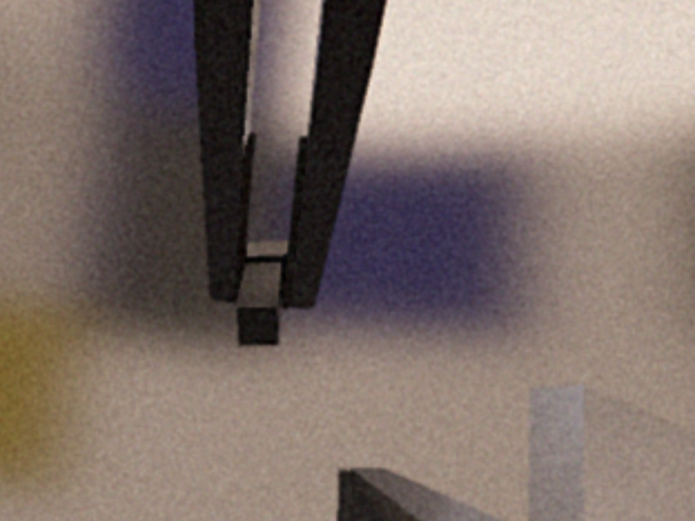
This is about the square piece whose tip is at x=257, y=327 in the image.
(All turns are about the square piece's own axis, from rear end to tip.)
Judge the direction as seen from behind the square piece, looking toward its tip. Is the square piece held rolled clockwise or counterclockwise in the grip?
clockwise
